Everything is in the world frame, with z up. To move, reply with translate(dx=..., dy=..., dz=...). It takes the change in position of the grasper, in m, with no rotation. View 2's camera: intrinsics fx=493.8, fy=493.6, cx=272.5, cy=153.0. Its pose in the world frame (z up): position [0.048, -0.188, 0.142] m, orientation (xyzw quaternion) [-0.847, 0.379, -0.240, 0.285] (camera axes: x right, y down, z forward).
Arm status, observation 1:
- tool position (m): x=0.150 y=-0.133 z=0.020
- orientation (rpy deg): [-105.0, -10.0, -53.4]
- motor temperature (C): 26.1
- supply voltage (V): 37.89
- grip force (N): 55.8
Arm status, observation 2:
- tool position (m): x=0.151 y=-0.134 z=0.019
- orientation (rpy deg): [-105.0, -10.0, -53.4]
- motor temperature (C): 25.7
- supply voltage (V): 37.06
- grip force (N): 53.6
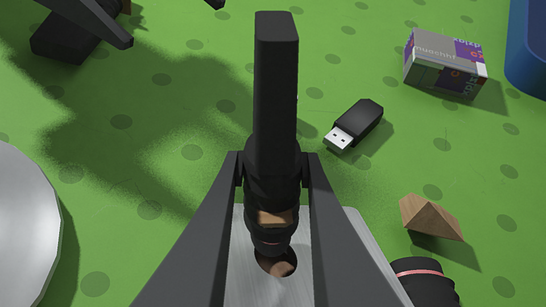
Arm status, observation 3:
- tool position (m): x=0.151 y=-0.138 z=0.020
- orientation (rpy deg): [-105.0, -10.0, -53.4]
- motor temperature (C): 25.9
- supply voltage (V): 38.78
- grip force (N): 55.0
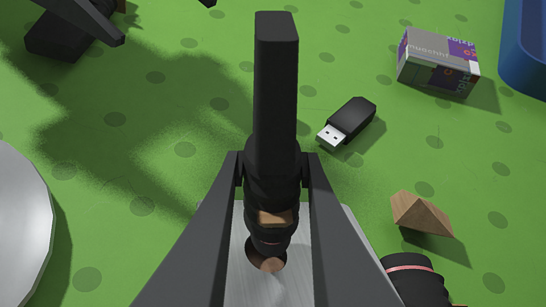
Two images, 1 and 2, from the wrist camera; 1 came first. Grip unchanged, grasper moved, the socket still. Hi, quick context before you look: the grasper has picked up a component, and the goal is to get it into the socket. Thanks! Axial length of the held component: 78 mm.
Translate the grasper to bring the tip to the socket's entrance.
translate(dx=-0.001, dy=-0.001, dz=-0.009)
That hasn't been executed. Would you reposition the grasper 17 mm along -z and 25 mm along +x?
translate(dx=0.025, dy=0.000, dz=-0.017)
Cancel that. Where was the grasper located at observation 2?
x=0.151 y=-0.134 z=0.019
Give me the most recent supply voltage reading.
38.78 V
